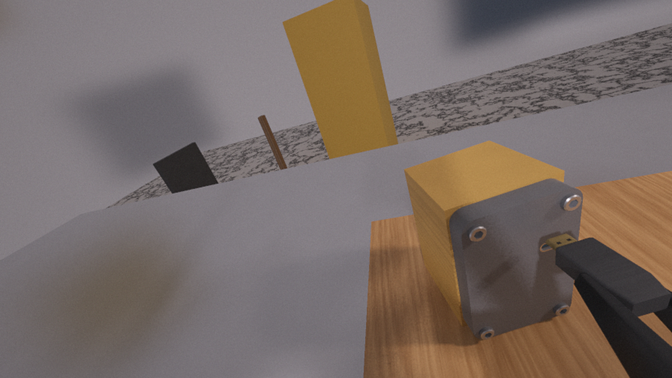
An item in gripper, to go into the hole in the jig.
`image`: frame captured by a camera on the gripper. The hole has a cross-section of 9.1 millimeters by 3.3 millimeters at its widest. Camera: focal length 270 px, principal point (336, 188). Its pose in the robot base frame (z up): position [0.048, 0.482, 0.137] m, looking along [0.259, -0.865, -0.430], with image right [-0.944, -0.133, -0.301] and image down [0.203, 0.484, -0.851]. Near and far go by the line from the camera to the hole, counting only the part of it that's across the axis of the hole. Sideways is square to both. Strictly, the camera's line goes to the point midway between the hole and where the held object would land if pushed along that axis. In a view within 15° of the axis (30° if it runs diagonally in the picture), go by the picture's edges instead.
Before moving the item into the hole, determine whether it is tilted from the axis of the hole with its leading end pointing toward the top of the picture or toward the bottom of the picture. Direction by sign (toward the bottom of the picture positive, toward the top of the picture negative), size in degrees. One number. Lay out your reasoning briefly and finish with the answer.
Leading end at (556, 238)
30 mm back along its center line: (647, 304)
If it were straight, that would be at (651, 303)
The difference has a component of 2.7 px toward the bottom of the picture
At about 4.11 px/mm, that's 2.7 / 4.11 = 0.7 mm
Its back end leans asin(0.7 / 30) = 1° that way, so its leading end points toward the top of the picture
=> -1
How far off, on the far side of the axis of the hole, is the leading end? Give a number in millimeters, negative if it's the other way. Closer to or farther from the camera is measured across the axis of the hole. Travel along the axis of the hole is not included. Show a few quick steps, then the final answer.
Leading end at (556, 238), hole at (552, 244)
Gap along the axis ≈ 4.2 mm
Pushed straight in, it lands at (546, 232)
Its miss has a component of 13.2 px to the near side
Scale that way ≈ 1.81 px/mm
Offset = 13.2 / 1.81 = 7.3 mm
=> -7.3
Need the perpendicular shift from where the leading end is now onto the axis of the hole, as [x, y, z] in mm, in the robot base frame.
[-2.4, -0.6, -7.3]
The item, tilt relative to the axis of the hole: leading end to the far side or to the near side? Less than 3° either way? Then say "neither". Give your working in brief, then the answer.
If it were straight, the item would be seen about 56° from end-on
It's seen about 55° from end-on
Its back end leans 56 - 55 = 1° to the near side, so its leading end points to the far side
=> neither
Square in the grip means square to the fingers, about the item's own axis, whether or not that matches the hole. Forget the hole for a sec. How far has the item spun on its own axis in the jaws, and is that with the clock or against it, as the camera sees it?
18 degrees against the clock
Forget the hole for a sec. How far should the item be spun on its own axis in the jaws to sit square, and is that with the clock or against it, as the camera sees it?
18 degrees with the clock
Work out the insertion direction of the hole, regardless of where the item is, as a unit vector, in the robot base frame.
[0.26, -0.97, 0.00]
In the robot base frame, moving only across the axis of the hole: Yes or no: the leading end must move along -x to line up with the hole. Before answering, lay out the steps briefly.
Move toward the bottom of the picture ≈ 2.7 mm, along [0.75, 0.20, -0.63]
Move to the far side ≈ 7.3 mm, along [-0.61, -0.16, -0.78]
x: 2.7 × 0.75 + 7.3 × -0.61 = -2.4 mm
=> yes
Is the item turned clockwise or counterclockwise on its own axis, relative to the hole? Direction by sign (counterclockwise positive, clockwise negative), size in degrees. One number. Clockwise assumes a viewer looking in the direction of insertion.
1
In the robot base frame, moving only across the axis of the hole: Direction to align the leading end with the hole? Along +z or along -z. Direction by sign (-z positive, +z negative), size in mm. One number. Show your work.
Move toward the bottom of the picture ≈ 2.7 mm, along [0.75, 0.20, -0.63]
Move to the far side ≈ 7.3 mm, along [-0.61, -0.16, -0.78]
z: 2.7 × -0.63 + 7.3 × -0.78 = -7.4 mm
=> 7.4
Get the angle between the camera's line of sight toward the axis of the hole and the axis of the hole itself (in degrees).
56°
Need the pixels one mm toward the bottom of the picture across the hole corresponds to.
2.7
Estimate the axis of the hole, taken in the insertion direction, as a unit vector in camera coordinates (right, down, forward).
[-0.11, -0.42, 0.90]
